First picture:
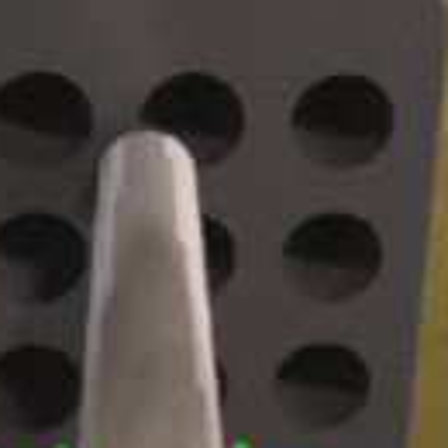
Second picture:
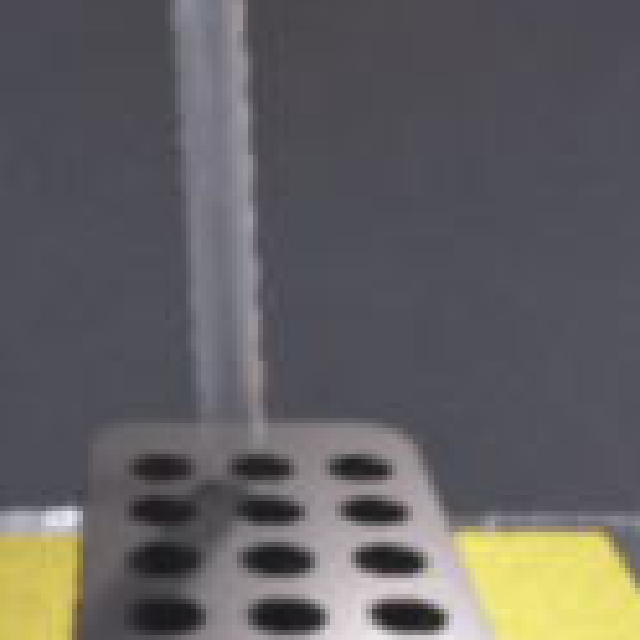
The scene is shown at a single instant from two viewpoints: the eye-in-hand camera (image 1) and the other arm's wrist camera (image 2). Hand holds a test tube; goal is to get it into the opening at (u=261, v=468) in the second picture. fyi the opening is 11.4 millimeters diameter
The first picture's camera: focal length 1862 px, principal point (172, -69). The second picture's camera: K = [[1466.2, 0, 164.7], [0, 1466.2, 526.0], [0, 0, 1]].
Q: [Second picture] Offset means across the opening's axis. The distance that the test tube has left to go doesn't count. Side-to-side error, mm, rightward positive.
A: -5 mm
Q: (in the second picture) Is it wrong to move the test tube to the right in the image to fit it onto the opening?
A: No
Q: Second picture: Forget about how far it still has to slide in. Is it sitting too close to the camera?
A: Yes
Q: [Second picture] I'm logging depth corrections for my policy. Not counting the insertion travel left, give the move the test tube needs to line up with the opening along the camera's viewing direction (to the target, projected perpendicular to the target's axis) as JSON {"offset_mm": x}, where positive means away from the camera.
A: {"offset_mm": 4}
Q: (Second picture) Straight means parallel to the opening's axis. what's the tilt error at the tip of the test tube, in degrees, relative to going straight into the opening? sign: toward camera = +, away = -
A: +8°
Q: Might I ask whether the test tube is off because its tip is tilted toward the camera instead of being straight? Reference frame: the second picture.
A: Yes
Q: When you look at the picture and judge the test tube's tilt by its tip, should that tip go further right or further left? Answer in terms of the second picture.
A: The tip should go further left.
